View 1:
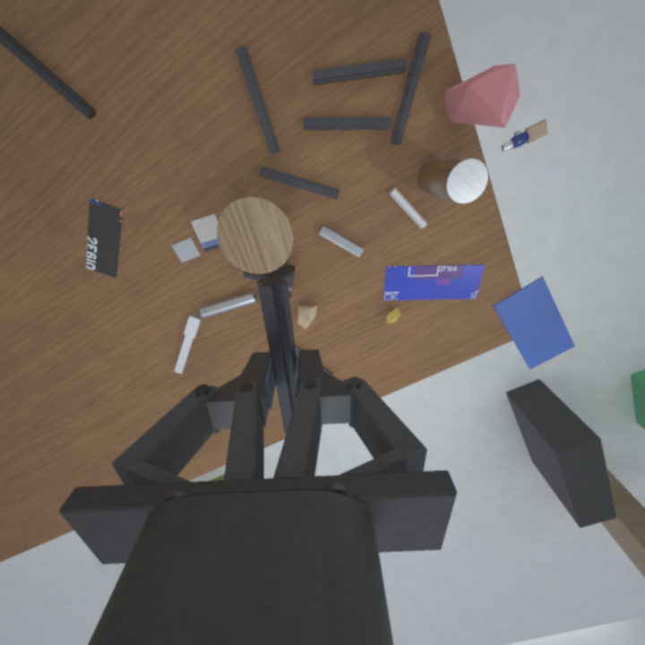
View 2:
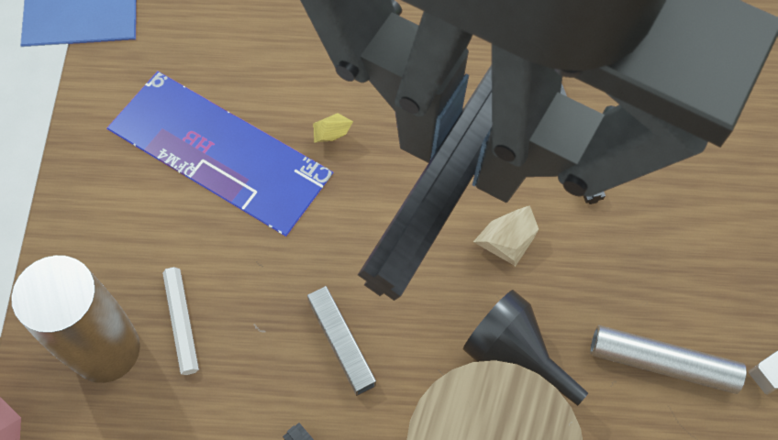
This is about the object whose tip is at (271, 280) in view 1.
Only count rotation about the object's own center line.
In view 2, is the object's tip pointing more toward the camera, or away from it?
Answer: Toward

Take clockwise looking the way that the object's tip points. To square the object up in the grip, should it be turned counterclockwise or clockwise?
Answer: Clockwise
